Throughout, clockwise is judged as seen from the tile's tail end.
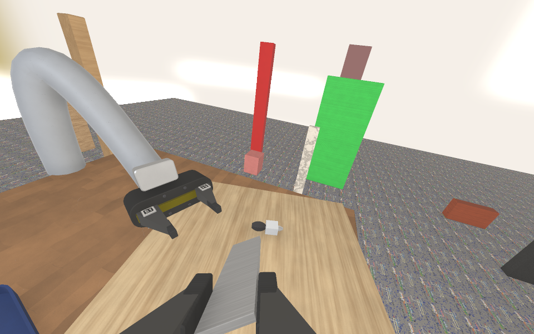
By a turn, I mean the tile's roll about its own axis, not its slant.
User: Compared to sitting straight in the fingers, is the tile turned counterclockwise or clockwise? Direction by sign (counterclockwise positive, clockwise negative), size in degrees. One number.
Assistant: 18
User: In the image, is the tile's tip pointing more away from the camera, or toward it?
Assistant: away
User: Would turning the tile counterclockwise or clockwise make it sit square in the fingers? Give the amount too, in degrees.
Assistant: clockwise, 18°
